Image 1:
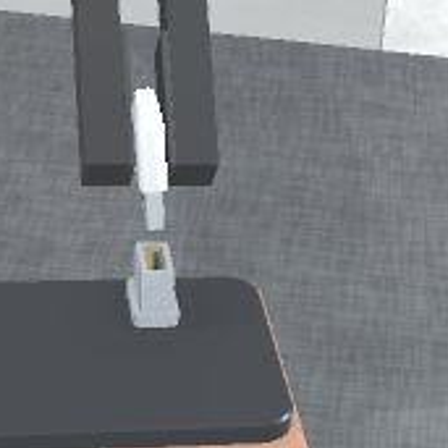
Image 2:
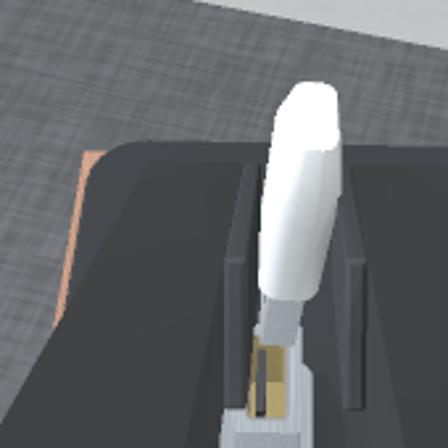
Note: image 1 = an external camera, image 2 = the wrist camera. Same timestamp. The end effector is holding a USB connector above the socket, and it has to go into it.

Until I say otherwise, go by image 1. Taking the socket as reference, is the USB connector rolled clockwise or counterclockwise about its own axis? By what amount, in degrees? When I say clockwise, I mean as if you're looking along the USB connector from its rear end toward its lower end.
0°
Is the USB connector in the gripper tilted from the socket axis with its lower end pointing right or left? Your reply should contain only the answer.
Right
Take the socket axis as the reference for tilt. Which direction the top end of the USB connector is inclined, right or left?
It is inclined to the left.
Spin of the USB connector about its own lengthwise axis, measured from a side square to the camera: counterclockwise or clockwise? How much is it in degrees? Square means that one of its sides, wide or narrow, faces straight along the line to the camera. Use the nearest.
Hard to tell from this view: somewhere between 1° counterclockwise and 29° counterclockwise. I'd look again from closer, or from another side.
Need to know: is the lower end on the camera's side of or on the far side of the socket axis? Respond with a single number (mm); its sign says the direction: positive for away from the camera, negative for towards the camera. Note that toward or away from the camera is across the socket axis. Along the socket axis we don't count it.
-2.2
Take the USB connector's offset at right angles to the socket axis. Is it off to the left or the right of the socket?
left
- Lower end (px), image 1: (153, 219)
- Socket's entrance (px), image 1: (154, 257)
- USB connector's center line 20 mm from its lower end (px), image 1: (149, 154)
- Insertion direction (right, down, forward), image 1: [-0.08, 0.79, 0.60]
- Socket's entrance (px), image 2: (267, 376)
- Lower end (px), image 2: (277, 305)
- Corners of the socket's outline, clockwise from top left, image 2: (250, 336), (286, 337), (285, 418), (247, 417)
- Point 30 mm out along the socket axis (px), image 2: (270, 241)
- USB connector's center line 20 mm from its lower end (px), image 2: (296, 212)
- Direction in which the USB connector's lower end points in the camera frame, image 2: [-0.12, 0.70, 0.70]
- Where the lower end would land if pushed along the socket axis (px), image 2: (276, 363)
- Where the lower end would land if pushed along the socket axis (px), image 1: (151, 261)
